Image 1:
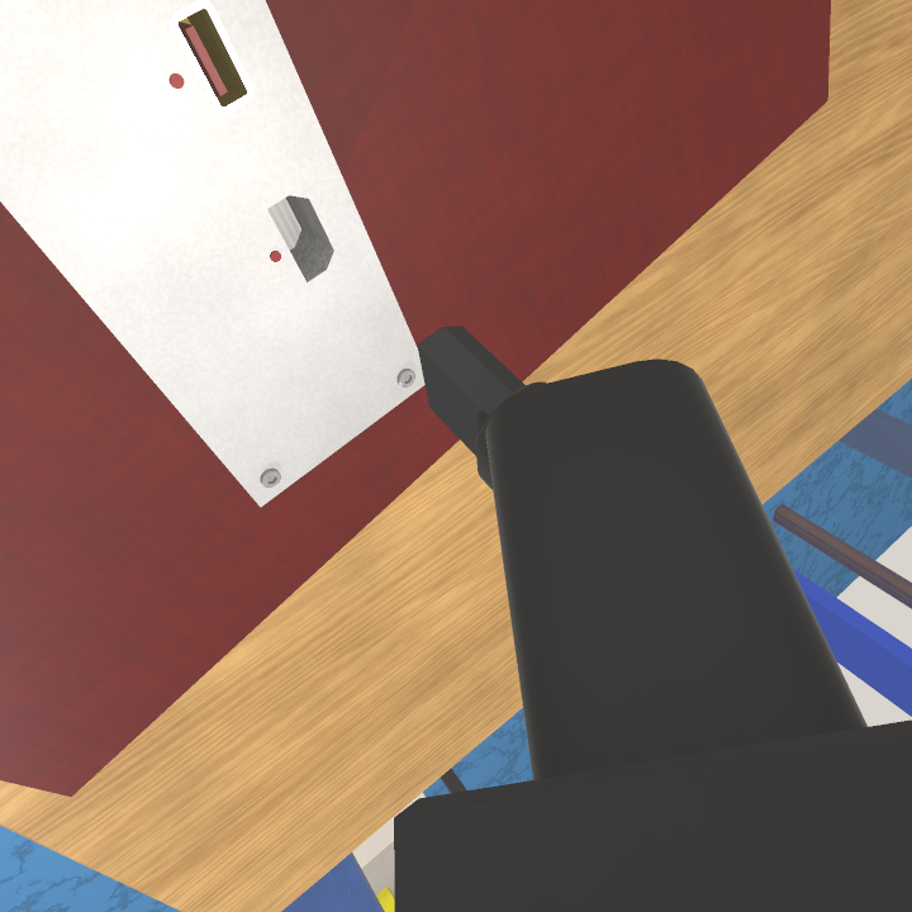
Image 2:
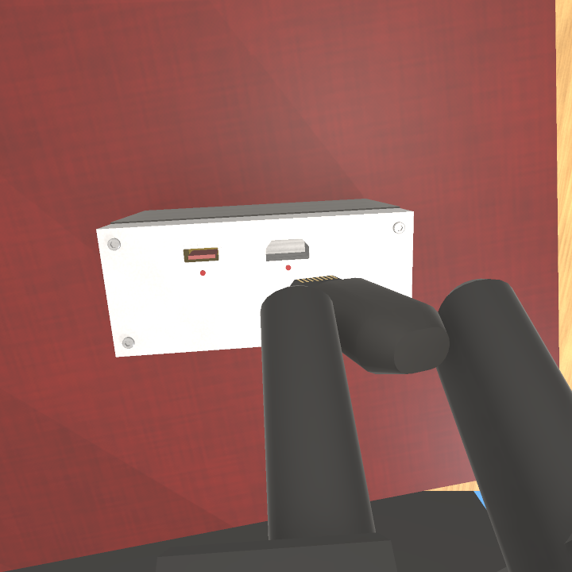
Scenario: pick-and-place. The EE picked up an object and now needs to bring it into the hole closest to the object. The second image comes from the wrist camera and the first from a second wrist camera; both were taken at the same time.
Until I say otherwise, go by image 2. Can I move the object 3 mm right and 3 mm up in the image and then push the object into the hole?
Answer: Not yet. That move goes the wrong way. Swing the object's back end 18° left, pivoting on its leading end. Shift the object 3 mm left and 3 mm up in the image. Then slide it straight in.
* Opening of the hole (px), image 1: [305, 236]
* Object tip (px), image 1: [443, 362]
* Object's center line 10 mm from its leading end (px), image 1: [490, 409]
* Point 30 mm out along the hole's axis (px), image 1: [390, 293]
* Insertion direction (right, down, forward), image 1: [-0.57, -0.49, 0.66]
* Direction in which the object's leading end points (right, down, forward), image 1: [-0.63, -0.66, 0.40]
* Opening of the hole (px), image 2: [287, 249]
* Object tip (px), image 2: [313, 290]
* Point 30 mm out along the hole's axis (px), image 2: [294, 267]
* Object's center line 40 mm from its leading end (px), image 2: [412, 345]
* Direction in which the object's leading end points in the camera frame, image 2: [-0.37, -0.21, 0.90]
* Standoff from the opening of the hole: 46 mm
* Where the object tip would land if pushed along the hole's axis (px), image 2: [296, 257]
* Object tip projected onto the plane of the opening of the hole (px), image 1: [300, 259]
